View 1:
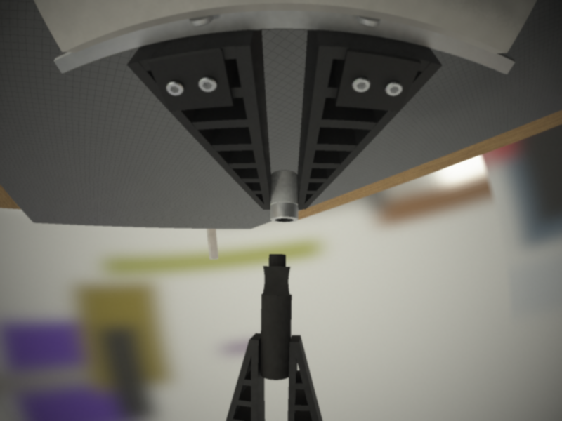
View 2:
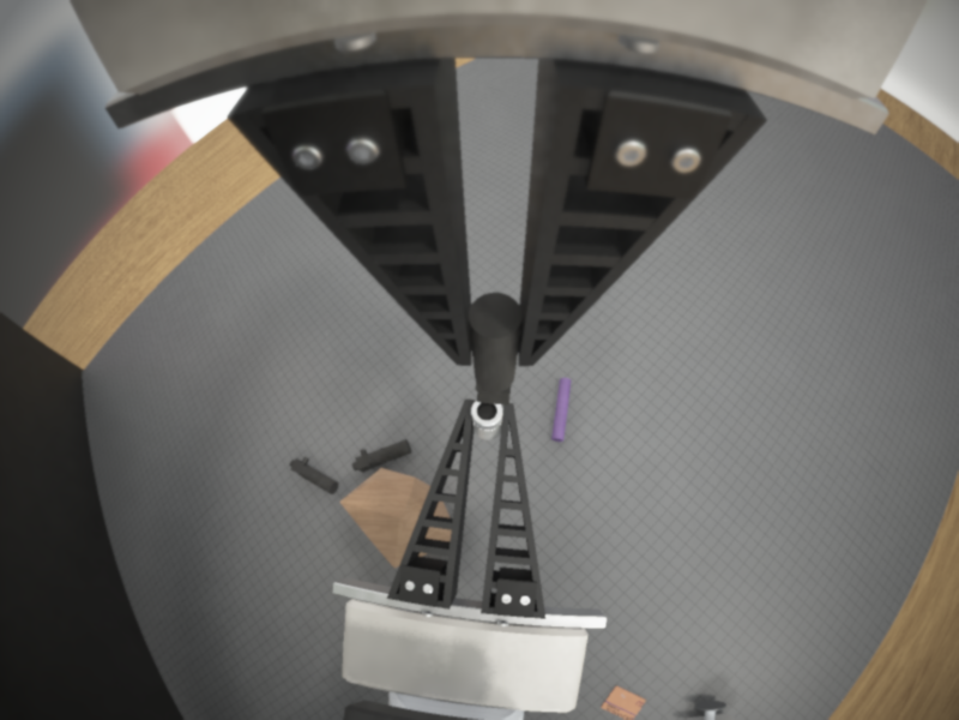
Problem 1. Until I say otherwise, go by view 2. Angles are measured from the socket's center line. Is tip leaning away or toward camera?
away
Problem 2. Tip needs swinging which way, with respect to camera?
Toward the camera.
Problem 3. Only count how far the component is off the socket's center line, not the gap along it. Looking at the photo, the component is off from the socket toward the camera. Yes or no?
No
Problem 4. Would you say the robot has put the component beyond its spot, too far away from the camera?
Yes
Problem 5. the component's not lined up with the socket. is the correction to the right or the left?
to the left
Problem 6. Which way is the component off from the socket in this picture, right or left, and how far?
Right, 3.7 mm
